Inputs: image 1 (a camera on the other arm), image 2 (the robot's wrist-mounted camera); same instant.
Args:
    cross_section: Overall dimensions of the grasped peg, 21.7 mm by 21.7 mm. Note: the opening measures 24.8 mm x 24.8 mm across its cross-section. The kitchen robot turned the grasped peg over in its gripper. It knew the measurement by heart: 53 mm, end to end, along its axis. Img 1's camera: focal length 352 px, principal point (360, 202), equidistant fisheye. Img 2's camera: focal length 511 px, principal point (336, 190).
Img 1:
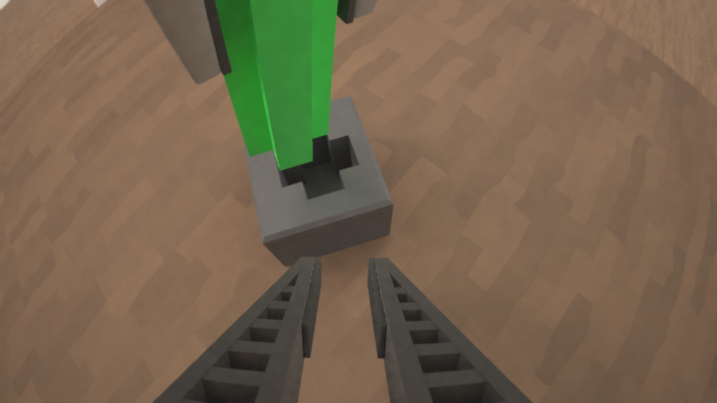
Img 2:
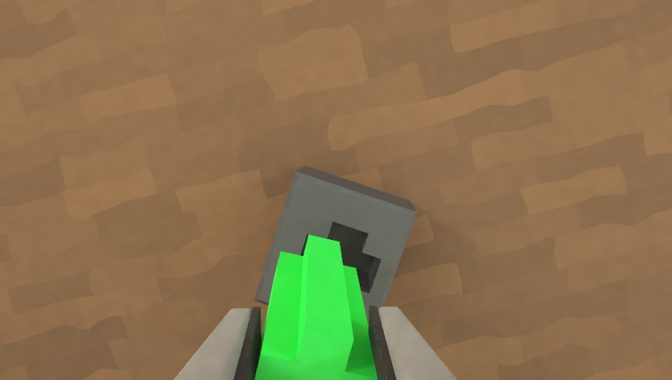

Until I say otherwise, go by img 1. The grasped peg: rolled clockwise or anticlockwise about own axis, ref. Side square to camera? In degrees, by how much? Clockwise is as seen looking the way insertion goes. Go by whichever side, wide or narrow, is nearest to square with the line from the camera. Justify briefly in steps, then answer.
Across its tip, its midline runs from (246, 143) to (323, 121)
Square to the camera, that would run from (245, 138) to (324, 126)
So it's rolled about 9° anticlockwise
=> anticlockwise, 9°
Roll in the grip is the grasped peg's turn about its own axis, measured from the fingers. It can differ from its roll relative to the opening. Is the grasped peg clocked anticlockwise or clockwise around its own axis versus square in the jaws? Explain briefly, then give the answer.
Across its tip, its midline runs from (246, 143) to (323, 121)
Square in the fingers, that would run from (249, 151) to (319, 114)
So it's rolled about 14° clockwise
=> clockwise
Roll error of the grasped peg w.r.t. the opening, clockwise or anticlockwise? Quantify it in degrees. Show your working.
Across its tip, its midline runs from (246, 143) to (323, 121)
Matched to the opening, that would run from (245, 141) to (323, 123)
So it's rolled about 4° anticlockwise
=> anticlockwise, 4°
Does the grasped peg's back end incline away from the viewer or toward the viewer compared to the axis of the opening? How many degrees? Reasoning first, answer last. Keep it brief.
Tip at (284, 131)
30 mm back along its center line: (275, 51)
If it were straight, that would be at (254, 48)
The difference has a component of 7.5 px toward the viewer
At about 2.96 px/mm, that's 7.5 / 2.96 = 2.5 mm
Its back end leans asin(2.5 / 30) = 5° that way, so its tip points away from the viewer
=> toward, 5°
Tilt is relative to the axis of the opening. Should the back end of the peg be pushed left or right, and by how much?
Left, 7°
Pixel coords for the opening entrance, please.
(315, 160)
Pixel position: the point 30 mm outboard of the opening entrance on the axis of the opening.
(298, 97)
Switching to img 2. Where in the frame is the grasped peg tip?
(314, 273)
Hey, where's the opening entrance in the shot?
(338, 263)
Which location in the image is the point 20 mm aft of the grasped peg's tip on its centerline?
(314, 305)
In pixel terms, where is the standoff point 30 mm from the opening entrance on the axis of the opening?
(332, 293)
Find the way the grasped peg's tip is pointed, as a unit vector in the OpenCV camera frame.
[-0.04, -0.22, 0.97]
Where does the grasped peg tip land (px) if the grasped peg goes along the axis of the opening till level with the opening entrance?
(320, 258)
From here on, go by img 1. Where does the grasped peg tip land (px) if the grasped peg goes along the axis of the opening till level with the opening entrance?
(297, 166)
